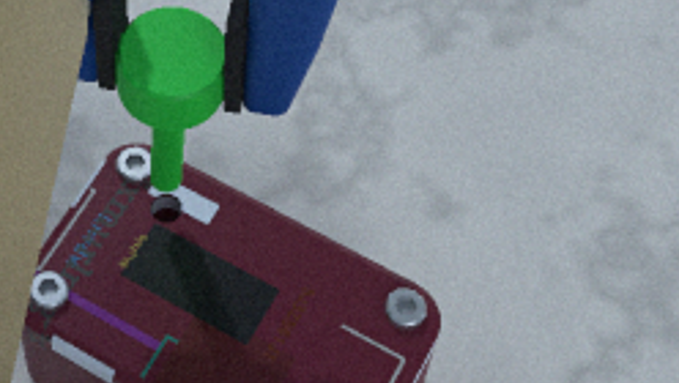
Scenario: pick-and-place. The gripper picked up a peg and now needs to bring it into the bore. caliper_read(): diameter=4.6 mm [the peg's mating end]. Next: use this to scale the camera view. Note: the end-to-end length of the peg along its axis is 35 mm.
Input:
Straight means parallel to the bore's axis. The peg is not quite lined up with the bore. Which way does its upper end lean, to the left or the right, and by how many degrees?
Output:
To the right, 2°
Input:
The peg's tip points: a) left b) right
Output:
a
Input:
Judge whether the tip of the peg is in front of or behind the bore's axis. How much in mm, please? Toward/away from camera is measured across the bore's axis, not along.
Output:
0.7 mm behind
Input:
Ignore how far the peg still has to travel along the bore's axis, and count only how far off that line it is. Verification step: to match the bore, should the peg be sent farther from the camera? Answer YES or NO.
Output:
NO
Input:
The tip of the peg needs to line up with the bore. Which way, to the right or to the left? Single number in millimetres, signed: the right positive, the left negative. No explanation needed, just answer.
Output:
0.0
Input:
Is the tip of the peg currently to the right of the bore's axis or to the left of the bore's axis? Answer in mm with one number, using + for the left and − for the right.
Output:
0.0
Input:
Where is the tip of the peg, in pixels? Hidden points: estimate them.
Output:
(165, 178)
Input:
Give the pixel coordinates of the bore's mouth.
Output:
(166, 208)
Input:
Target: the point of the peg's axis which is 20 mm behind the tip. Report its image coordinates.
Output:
(169, 108)
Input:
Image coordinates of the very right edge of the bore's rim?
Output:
(182, 208)
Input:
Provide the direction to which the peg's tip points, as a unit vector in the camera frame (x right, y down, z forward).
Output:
[0.02, 0.60, 0.80]
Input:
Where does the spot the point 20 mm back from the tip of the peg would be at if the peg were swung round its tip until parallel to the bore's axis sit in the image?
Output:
(164, 107)
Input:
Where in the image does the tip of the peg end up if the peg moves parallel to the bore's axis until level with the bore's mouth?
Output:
(166, 203)
